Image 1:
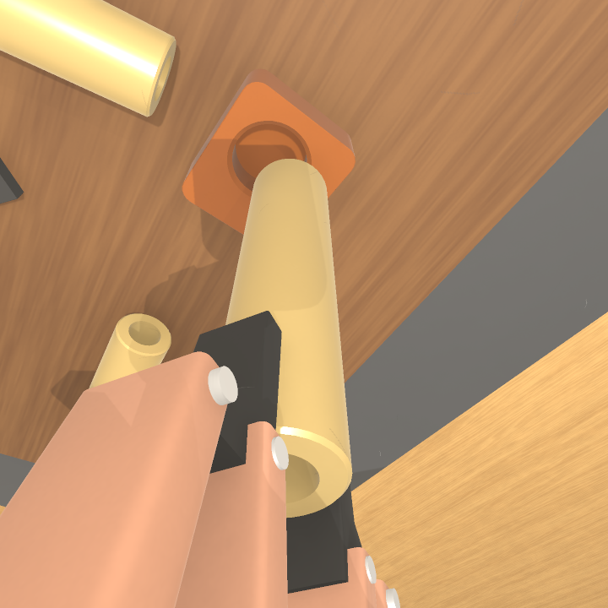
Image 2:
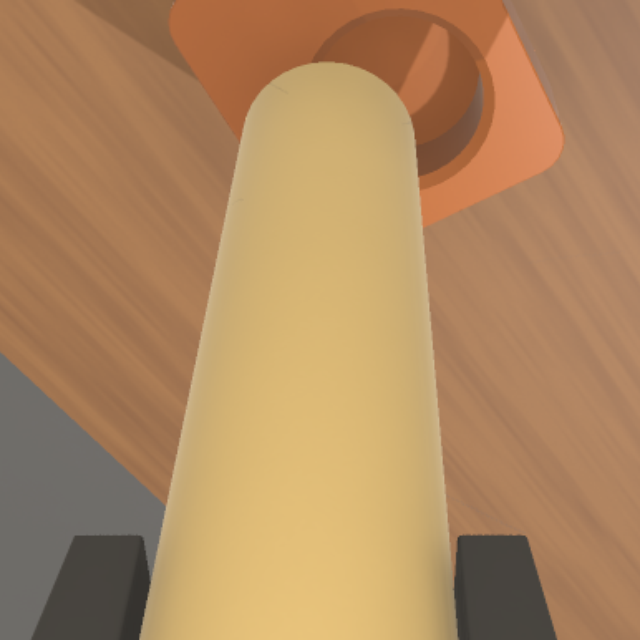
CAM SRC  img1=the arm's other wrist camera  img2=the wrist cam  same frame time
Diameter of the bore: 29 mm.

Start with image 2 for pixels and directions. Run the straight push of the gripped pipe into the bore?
No. Shift the gripped pipe 11.1 mm to the right and 4.2 mm toward the viewer. Then guide it straight in.
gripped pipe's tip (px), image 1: (290, 194)
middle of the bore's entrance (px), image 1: (269, 163)
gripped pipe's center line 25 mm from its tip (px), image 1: (288, 226)
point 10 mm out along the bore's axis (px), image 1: (268, 174)
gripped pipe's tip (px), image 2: (328, 146)
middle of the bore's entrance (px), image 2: (398, 105)
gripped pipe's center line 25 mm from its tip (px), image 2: (324, 218)
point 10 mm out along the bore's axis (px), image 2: (397, 130)
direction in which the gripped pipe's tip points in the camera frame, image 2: [0.00, -0.61, 0.80]
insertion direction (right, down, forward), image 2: [0.03, -0.61, 0.80]
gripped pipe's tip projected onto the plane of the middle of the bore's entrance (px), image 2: (331, 124)
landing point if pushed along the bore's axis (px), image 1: (290, 185)
